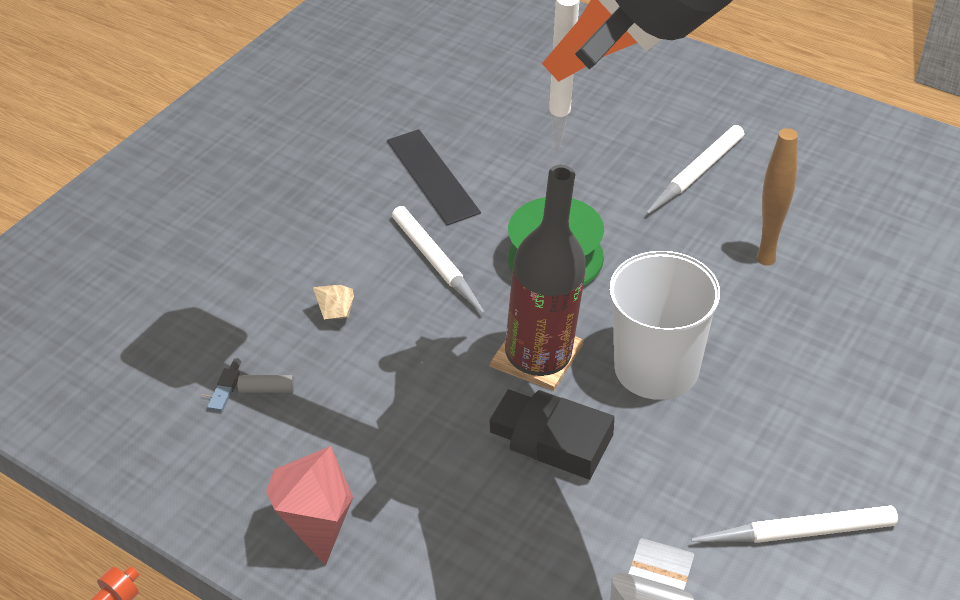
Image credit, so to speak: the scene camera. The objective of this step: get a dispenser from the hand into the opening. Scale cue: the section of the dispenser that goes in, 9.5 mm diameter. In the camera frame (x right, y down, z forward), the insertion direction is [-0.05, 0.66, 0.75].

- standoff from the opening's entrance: 0.2 mm

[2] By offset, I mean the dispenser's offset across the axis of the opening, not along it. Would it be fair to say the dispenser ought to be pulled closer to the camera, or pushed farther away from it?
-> pulled

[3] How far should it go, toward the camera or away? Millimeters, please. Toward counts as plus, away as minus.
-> +16.7 mm

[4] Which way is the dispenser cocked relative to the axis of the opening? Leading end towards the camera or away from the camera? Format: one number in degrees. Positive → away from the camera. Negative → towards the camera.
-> 8

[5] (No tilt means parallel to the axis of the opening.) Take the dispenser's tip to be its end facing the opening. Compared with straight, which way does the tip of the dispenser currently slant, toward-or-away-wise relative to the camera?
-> Away from the camera
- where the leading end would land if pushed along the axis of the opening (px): [556, 151]

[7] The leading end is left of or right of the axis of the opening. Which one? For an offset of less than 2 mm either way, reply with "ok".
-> left

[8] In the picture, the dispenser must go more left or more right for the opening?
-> More right
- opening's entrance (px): [561, 173]
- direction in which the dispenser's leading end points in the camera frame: [0.00, 0.55, 0.84]

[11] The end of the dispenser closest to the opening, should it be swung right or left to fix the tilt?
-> It should be swung left.
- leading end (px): [556, 151]
